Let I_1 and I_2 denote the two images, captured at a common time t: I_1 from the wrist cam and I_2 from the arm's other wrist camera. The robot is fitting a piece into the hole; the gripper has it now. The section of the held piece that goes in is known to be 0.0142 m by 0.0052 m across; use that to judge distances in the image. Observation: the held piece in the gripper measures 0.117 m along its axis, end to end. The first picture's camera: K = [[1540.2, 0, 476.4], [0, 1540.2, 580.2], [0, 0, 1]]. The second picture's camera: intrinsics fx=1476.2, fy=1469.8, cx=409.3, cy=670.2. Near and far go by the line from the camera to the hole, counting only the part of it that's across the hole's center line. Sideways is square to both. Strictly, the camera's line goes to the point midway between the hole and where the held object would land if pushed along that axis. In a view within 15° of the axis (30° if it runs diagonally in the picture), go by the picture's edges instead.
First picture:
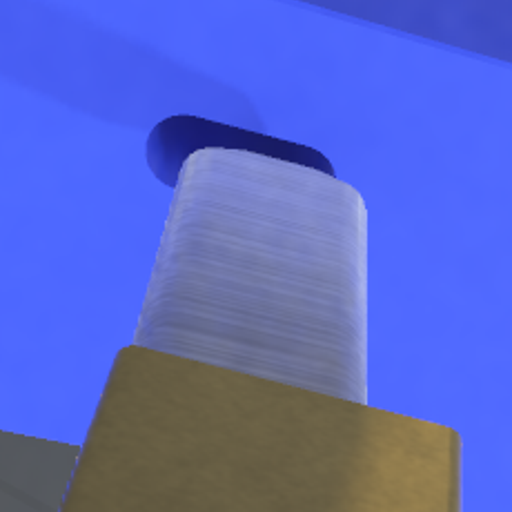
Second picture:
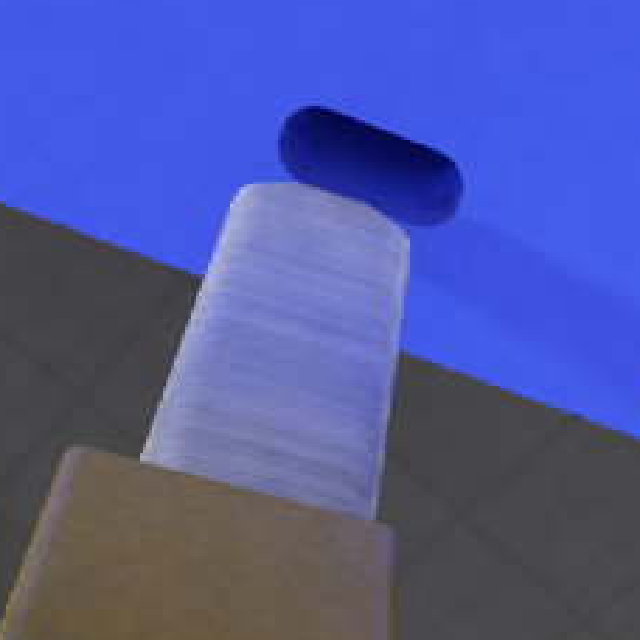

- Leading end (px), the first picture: (275, 178)
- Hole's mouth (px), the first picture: (242, 168)
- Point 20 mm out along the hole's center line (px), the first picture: (242, 291)
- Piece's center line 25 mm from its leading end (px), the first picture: (257, 314)
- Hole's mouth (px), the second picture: (370, 168)
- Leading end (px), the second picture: (326, 210)
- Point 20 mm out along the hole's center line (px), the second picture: (331, 255)
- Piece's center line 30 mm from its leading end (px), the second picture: (277, 414)
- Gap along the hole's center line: 5.8 mm
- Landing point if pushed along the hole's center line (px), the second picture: (337, 187)
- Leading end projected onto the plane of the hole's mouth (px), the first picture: (274, 146)
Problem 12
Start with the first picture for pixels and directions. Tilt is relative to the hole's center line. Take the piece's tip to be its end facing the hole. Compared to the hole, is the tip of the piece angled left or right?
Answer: Right.
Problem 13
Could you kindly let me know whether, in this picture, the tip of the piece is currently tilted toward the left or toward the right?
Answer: The tip is tilted toward the right.
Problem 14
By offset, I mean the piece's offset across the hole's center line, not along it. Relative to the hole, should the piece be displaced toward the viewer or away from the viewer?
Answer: Away from the viewer
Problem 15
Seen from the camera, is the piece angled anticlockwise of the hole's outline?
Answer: Yes
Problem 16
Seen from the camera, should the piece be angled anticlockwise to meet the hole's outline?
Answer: No
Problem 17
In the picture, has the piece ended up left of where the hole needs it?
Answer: No
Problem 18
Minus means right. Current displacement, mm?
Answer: -2.6 mm
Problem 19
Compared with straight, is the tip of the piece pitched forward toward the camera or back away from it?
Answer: The tip is pitched back away from the camera.
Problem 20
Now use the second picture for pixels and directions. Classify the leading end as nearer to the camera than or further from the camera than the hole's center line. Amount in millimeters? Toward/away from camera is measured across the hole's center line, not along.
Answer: Further, 2.7 mm
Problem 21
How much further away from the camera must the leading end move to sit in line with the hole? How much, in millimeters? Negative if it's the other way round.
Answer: -2.7
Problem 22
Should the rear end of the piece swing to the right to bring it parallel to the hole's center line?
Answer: No
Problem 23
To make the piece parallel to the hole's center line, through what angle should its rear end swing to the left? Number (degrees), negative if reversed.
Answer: +5
